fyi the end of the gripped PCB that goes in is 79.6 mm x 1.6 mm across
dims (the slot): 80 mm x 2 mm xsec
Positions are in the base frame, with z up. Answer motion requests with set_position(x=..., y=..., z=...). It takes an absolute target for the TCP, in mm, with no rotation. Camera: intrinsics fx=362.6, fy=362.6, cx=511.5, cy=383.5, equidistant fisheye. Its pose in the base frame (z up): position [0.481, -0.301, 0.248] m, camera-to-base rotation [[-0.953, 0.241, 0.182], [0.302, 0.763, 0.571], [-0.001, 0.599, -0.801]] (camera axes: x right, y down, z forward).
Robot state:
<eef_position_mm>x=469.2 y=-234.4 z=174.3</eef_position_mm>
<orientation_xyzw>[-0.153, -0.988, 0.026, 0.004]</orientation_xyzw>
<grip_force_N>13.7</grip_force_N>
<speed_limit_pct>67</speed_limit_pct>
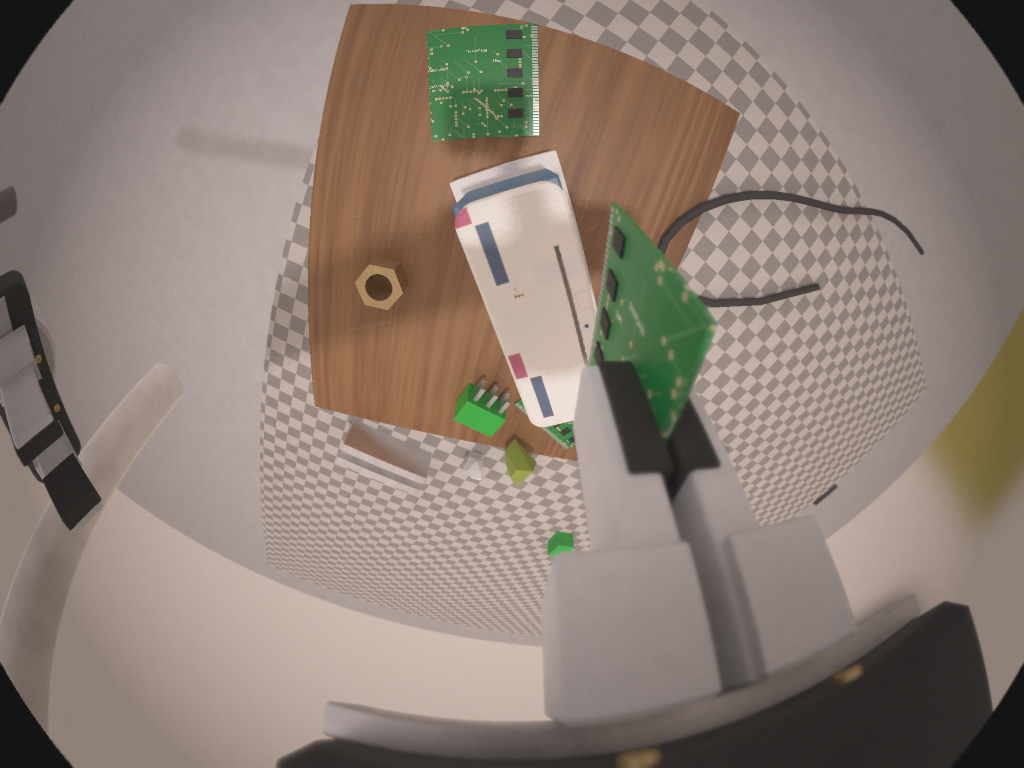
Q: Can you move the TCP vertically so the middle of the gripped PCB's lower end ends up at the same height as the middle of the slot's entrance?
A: set_position(x=469.2, y=-234.4, z=146.3)

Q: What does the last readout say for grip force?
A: 13.7 N
